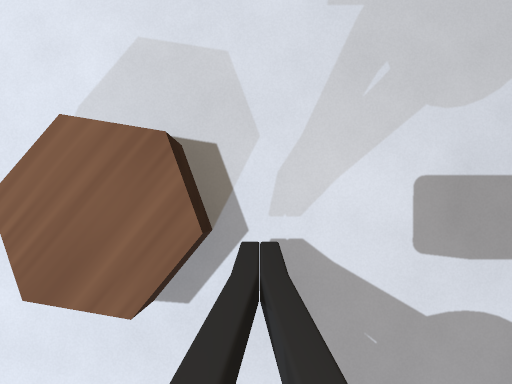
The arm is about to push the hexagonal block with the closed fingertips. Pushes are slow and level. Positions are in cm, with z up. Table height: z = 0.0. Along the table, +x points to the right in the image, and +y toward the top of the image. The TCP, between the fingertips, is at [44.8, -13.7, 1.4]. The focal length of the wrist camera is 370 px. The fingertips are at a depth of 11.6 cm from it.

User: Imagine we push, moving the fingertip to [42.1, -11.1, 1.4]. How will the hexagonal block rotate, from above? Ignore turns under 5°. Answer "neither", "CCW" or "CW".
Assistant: CCW

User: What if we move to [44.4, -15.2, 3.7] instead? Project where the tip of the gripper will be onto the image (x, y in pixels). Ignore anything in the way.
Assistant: [244, 327]

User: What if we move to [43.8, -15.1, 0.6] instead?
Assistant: [230, 295]

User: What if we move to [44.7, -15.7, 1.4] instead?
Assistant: [257, 320]
